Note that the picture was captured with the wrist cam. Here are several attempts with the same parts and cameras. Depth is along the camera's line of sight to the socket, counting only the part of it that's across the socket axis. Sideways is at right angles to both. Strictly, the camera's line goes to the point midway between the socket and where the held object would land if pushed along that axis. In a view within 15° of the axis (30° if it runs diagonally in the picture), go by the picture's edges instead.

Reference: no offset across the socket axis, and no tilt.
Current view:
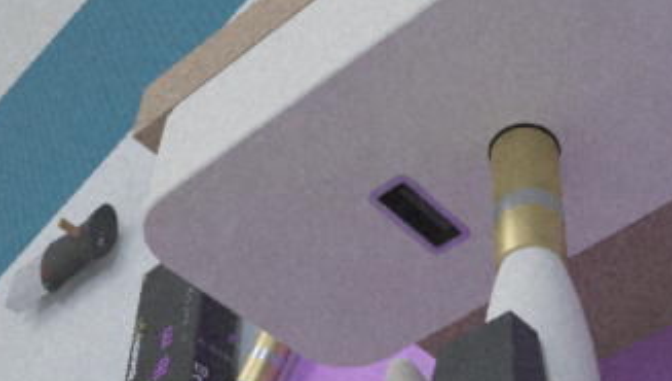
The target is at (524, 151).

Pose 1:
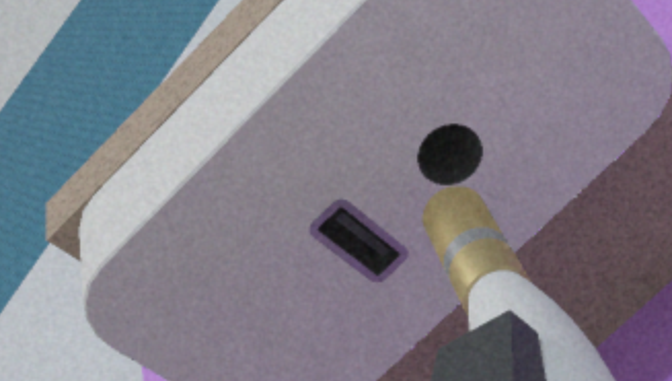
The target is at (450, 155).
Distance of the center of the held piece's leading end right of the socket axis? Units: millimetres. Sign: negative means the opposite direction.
-4

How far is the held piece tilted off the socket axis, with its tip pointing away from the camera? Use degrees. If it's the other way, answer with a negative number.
1

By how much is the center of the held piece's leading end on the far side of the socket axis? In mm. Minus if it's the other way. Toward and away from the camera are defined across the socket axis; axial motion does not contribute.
2
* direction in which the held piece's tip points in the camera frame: [-0.33, -0.57, 0.75]

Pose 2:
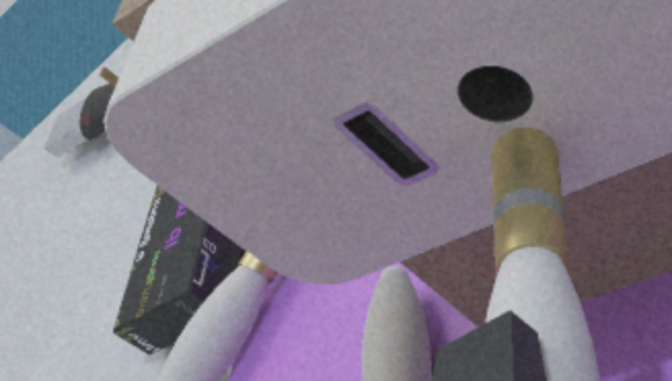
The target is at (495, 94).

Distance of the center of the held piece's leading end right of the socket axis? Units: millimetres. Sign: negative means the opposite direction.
5

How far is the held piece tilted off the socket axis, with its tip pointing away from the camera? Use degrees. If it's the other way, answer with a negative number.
7

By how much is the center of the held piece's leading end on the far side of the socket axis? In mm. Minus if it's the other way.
8
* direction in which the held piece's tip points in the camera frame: [-0.06, -0.77, 0.63]

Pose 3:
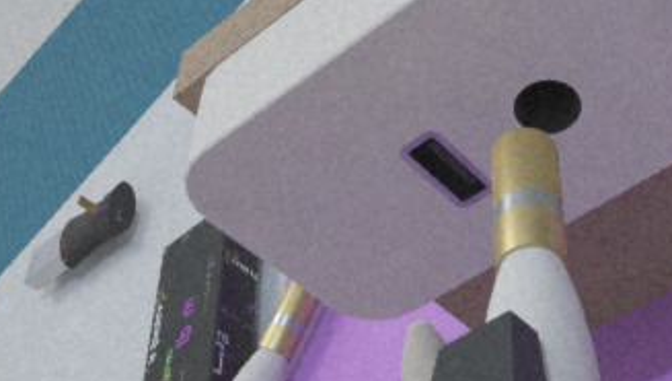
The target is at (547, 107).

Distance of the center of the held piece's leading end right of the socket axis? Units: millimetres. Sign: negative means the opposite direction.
-3

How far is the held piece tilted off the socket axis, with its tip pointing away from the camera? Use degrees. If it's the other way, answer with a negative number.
0

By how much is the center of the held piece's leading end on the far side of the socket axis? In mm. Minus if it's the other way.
-2
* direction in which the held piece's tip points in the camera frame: [-0.06, -0.77, 0.63]

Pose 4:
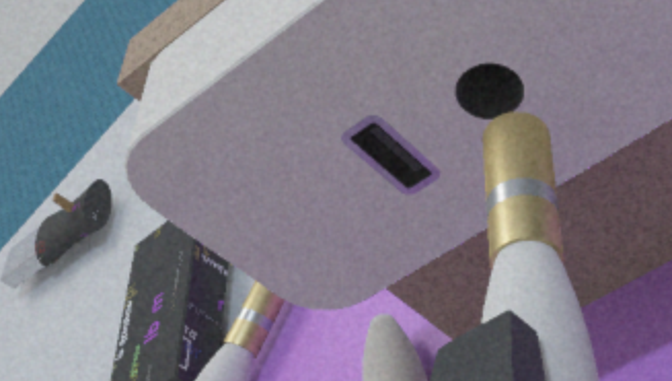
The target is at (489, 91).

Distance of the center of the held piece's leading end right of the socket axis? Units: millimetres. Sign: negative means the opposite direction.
3

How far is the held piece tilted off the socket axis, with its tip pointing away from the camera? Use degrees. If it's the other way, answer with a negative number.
-4

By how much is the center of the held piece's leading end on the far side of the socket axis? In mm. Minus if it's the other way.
-2
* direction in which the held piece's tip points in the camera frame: [-0.09, -0.81, 0.58]

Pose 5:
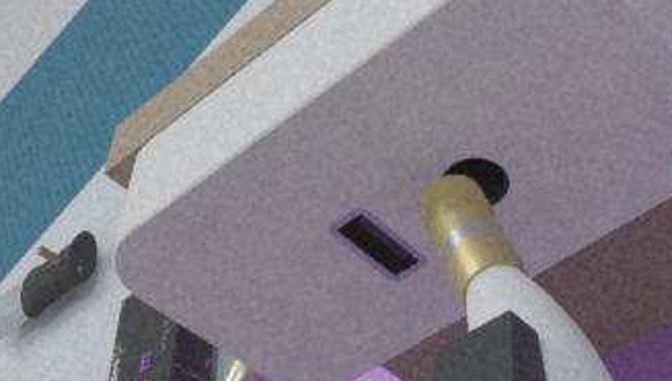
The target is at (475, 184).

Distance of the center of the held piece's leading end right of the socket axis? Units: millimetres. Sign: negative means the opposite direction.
-3

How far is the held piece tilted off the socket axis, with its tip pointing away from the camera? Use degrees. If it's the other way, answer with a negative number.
10

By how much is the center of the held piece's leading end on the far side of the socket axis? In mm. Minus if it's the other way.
-2
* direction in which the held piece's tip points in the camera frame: [-0.33, -0.61, 0.72]

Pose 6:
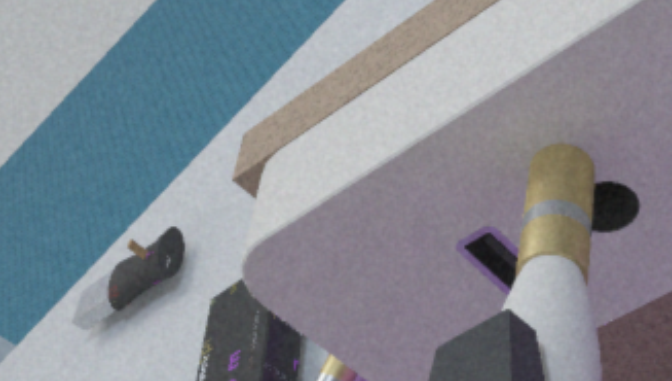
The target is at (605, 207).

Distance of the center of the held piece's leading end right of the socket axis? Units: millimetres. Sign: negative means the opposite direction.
-5

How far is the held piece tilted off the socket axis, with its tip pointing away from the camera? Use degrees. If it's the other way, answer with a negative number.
3

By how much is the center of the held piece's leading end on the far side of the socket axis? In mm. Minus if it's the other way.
-8
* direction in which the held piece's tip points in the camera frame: [0.06, -0.73, 0.68]
